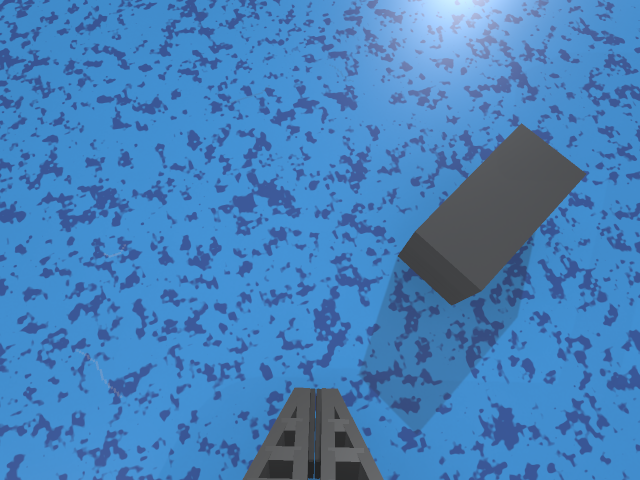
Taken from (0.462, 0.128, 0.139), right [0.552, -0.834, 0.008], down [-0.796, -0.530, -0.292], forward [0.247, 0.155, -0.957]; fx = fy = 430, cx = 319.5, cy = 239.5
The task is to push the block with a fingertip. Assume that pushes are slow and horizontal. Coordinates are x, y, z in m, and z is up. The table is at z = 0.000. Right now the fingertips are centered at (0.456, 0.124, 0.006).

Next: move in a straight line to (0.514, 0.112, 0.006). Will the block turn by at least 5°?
No
